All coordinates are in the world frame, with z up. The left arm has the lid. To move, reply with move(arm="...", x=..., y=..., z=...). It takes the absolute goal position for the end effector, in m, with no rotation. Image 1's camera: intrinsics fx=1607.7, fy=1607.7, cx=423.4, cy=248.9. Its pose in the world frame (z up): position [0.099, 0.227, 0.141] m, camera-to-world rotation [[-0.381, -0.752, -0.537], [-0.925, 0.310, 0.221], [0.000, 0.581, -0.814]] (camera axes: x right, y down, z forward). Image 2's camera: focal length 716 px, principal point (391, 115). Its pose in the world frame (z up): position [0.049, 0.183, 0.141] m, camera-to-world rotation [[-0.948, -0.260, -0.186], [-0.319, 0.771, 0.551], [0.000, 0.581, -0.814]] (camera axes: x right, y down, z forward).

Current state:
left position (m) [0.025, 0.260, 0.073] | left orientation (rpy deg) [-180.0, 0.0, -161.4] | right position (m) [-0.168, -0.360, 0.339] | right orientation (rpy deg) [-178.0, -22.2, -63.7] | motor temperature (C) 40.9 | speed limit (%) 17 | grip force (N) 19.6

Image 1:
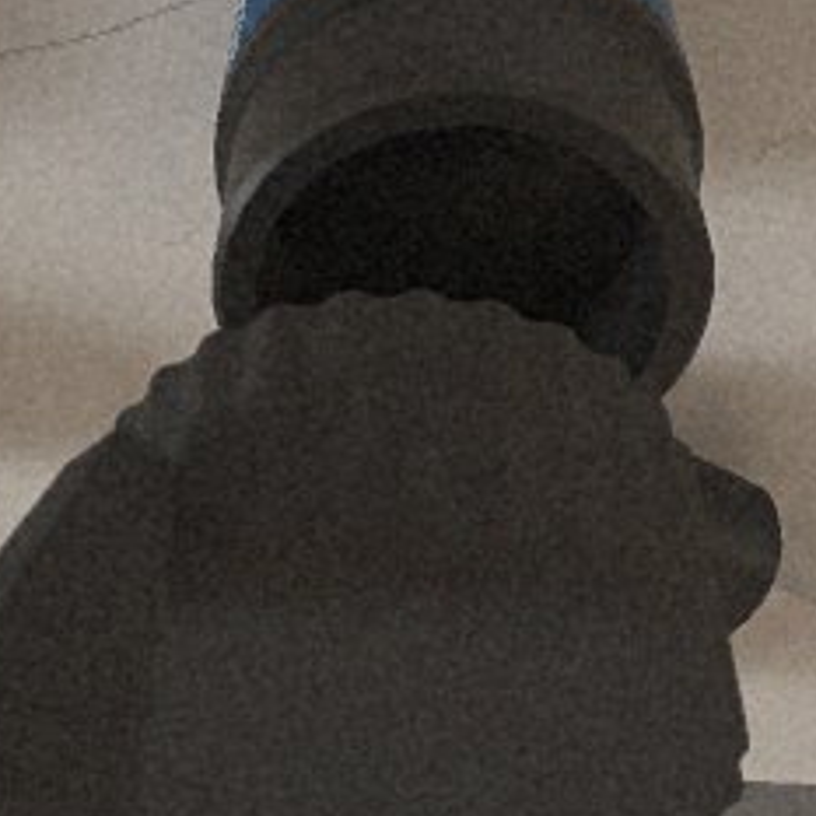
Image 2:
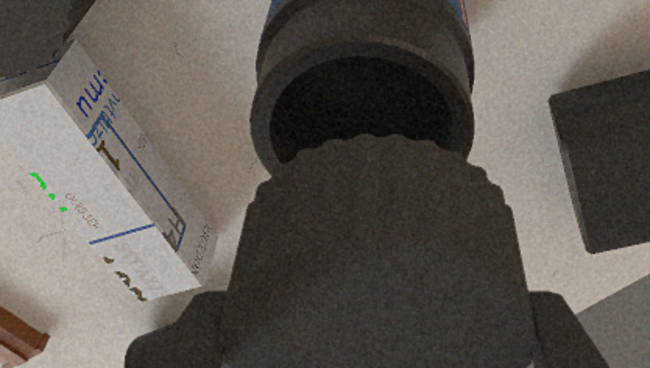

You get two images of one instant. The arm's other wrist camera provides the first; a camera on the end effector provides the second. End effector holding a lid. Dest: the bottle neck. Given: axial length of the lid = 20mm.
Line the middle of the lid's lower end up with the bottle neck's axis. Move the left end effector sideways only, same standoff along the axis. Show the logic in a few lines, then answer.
Now at [0.025, 0.260, 0.073]
Move by [0.006, -0.007, 0.000]
x: 0.025 + 0.006 = 0.031
y: 0.260 - 0.007 = 0.253
z: 0.073 + 0.000 = 0.073
Final answer: move(arm="left", x=0.031, y=0.253, z=0.073)
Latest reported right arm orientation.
[-178.0, -22.2, -63.7]
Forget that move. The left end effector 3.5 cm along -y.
move(arm="left", x=0.025, y=0.225, z=0.073)
